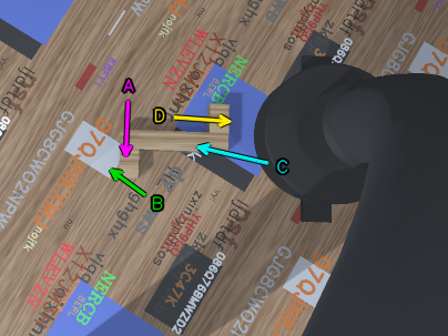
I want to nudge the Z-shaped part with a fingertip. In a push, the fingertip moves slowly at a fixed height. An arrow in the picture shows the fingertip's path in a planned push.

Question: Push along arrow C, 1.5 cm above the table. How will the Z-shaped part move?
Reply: It slides along with almost no turn.
